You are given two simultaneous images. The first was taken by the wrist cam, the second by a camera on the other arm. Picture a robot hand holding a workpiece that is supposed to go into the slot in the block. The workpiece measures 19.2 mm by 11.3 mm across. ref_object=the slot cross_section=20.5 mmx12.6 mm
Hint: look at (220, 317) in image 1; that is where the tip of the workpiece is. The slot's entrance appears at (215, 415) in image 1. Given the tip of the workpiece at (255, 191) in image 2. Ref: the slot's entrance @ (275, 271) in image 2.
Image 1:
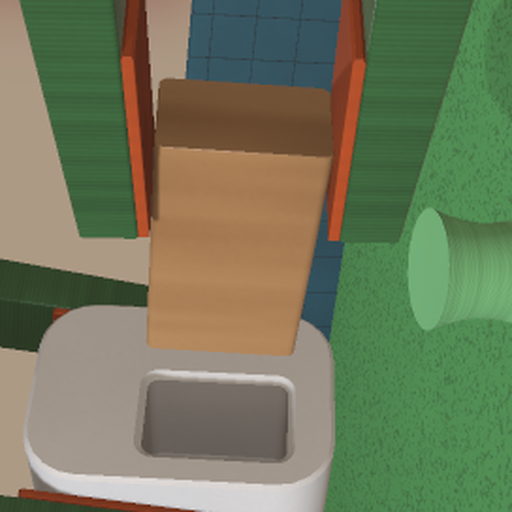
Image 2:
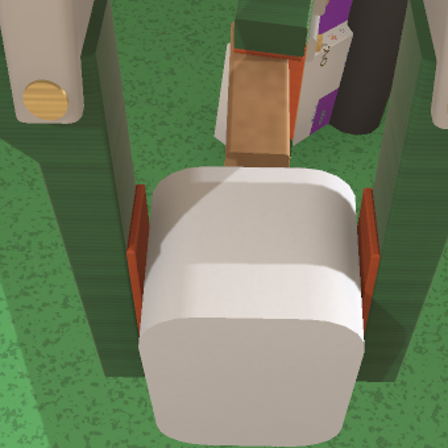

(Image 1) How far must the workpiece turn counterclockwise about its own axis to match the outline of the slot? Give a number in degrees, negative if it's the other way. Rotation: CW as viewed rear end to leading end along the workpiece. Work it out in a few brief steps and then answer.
Across its leading end, its midline runs from (148, 313) to (293, 322)
Matched to the slot, that would run from (148, 311) to (293, 324)
So it's rolled about 2° counterclockwise
=> -2
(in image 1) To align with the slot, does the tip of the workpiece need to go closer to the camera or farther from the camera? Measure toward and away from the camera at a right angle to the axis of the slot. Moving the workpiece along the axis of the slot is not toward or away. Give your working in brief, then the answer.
Image 1: leading end at (220, 317), slot at (215, 415)
Image 2: leading end at (255, 191), slot at (275, 271)
Let g be the gap along the axis, d the offset away from image 1's camera, and s the offset to the right in image 1
s ≈ 0.5 mm
In image 1 it looks 12.7 mm out along the axis: 0.55 g + 0.84 d = 12.7
In image 2 it looks 14.6 mm out along the axis: 0.83 g + 0.04 d - 0.56 s = 14.6
Solving: g = 17.8 mm, d = 3.5 mm
=> closer
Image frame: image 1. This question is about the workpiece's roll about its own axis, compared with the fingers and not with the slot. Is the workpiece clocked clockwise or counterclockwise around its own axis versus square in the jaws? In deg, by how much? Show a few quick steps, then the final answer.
Across its leading end, its midline runs from (148, 313) to (293, 322)
Square in the fingers, that would run from (148, 313) to (293, 322)
So it's rolled about 0°
=> 0 degrees
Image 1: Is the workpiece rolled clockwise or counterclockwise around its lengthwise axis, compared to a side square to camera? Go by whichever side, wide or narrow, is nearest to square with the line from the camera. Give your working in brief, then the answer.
Across its leading end, its midline runs from (148, 313) to (293, 322)
Square to the camera, that would run from (149, 309) to (292, 326)
So it's rolled about 4° counterclockwise
=> counterclockwise
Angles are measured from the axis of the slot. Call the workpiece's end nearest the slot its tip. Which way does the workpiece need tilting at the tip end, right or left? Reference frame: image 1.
Right
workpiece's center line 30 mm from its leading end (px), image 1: (240, 155)
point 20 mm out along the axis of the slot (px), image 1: (217, 329)
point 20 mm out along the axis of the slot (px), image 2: (275, 181)
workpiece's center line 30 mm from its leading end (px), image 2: (257, 81)
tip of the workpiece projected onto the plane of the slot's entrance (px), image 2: (254, 272)
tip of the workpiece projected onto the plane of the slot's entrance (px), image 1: (219, 393)
